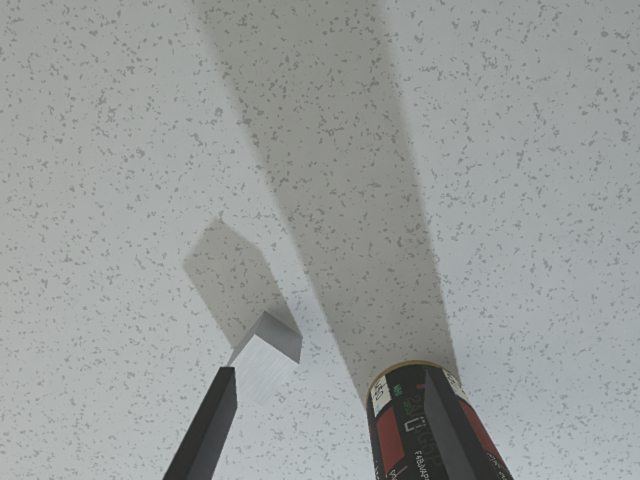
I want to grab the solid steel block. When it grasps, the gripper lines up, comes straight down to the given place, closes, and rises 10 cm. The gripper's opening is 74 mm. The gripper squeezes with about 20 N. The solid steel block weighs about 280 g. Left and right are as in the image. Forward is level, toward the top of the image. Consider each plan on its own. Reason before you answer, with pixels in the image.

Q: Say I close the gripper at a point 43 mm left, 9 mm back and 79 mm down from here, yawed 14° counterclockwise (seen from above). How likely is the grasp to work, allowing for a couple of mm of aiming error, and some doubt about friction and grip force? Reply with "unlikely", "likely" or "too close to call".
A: Open fingertips: (201, 333) and (317, 306)
Their height above the table: 13 mm
Way in: clear.
The fingers overlap it by 19 mm from their tips.
They meet a corner or a slope.
That's too steep for friction to hold.
Answer: unlikely

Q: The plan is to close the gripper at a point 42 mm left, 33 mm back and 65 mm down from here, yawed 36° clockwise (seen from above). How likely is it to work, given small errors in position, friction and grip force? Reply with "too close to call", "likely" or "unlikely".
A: Open fingertips: (204, 334) and (309, 401)
Their height above the table: 28 mm
Way in: clear.
The fingers overlap it by 5 mm from their tips.
Width at the pads: 30 mm
Once gripped, the pads press on it head-on.
Weight: about 280 g
Center of mass: (263, 356), 2 mm horizontally from the middle of where it's gripped
The pads can hold that.
Answer: likely

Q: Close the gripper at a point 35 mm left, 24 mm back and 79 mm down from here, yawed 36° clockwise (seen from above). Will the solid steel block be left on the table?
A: Open fingertips: (221, 309) and (321, 374)
Their height above the table: 13 mm
Way in: clear.
The fingers overlap it by 20 mm from their tips.
Width at the pads: 30 mm
Once gripped, the pads press on it head-on.
Weight: about 280 g
Center of mass: (263, 356), 12 mm horizontally from the middle of where it's gripped
The pads can hold that.
Answer: No.

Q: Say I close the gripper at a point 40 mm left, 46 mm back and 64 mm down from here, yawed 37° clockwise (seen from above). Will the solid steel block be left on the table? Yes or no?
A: Open fingertips: (208, 355) and (311, 422)
Their height above the table: 29 mm
Way in: clear.
The fingers overlap it by 4 mm from their tips.
Width at the pads: 31 mm
Once gripped, the pads press on it head-on.
Weight: about 280 g
Center of mass: (263, 356), 11 mm horizontally from the middle of where it's gripped
The pads can hold that.
Answer: No

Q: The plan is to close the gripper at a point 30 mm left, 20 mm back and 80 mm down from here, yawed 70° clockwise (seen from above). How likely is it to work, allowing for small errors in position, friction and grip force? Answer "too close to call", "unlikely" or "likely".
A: Open fingertips: (258, 283) and (302, 386)
Their height above the table: 12 mm
Way in: clear.
The fingers overlap it by 21 mm from their tips.
Width at the pads: 36 mm
Once gripped, the pads press on it about 15° from head-on.
Weight: about 280 g
Center of mass: (263, 356), 13 mm horizontally from the middle of where it's gripped
The pads can hold that.
Answer: likely

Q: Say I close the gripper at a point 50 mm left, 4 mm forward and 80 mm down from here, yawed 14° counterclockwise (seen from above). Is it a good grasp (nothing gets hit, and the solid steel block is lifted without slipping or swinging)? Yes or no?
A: Open fingertips: (189, 313) and (305, 284)
Their height above the table: 12 mm
Way in: clear.
Between the pads: nothing. They close 5 mm to the side of it.
Answer: No
